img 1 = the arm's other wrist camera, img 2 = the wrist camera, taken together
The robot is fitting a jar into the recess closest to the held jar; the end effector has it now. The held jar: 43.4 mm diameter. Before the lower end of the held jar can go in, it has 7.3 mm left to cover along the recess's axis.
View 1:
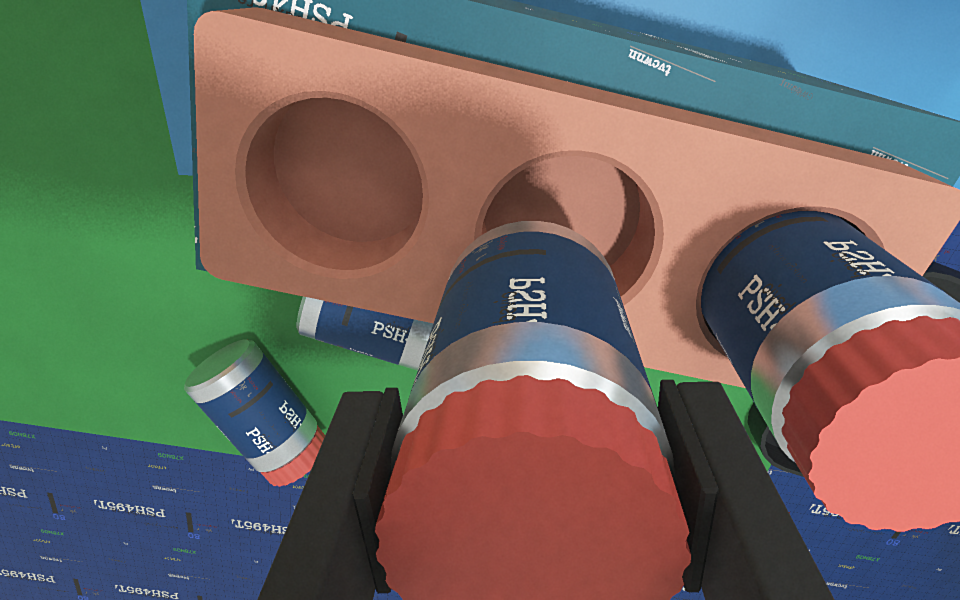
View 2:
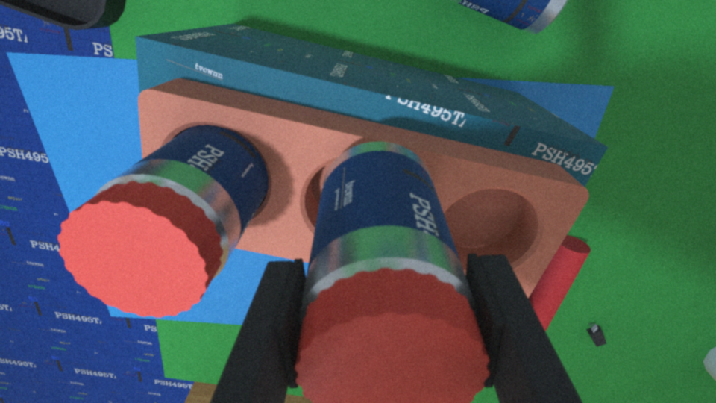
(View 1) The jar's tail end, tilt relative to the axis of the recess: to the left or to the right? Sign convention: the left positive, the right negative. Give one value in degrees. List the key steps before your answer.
Leading end at (530, 299)
50 mm back along its center line: (530, 419)
If it were straight, that would be at (538, 433)
The difference has a component of 6.1 px to the left
At about 5.58 px/mm, that's 6.1 / 5.58 = 1.1 mm
Its tail end leans asin(1.1 / 50) = 1° that way, so its leading end points to the right
Answer: +1

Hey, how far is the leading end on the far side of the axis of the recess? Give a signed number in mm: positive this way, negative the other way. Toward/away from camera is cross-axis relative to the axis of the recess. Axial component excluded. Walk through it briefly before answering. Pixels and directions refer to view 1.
View 1: leading end at (530, 299), recess at (567, 244)
View 2: leading end at (377, 189), recess at (354, 207)
Let g be the gap along the axis, d the offset away from view 1's camera, and s the offset to the right in view 1
s ≈ -11.3 mm
In view 1 it looks 11.6 mm out along the axis: 0.41 g + 0.91 d + 0.08 s = 11.6
In view 2 it looks -7.7 mm out along the axis: 0.5 g - 0.84 d + 0.22 s = -7.7
Solving: g = 7.2 mm, d = 10.5 mm
Answer: +10.5

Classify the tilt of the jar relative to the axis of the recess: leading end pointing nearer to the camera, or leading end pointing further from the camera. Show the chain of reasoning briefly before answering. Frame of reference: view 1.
If it were straight, the jar would be seen about 29° from end-on
It's seen about 25° from end-on
Its tail end leans 29 - 25 = 4° nearer to the camera, so its leading end points further from the camera
Answer: Further

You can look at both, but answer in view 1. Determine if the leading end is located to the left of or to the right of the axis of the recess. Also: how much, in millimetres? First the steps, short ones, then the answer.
Leading end at (530, 299), recess at (567, 244)
Gap along the axis ≈ 7.3 mm
Pushed straight in, it lands at (529, 286)
Its miss has a component of 43.0 px to the left
Scale that way ≈ 3.82 px/mm
Offset = 43.0 / 3.82 = 11.3 mm
Answer: Left, 11.3 mm
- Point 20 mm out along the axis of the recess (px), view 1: (575, 279)
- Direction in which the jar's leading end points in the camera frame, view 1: [0.07, -0.42, 0.90]
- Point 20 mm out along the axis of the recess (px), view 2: (352, 232)
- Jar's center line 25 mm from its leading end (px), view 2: (380, 226)
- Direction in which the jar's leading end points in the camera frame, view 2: [0.01, -0.53, 0.85]
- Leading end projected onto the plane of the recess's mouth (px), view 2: (377, 182)

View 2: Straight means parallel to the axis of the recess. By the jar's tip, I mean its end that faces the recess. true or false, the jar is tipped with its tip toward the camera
true

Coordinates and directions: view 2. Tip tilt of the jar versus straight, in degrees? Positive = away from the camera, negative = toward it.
-3°
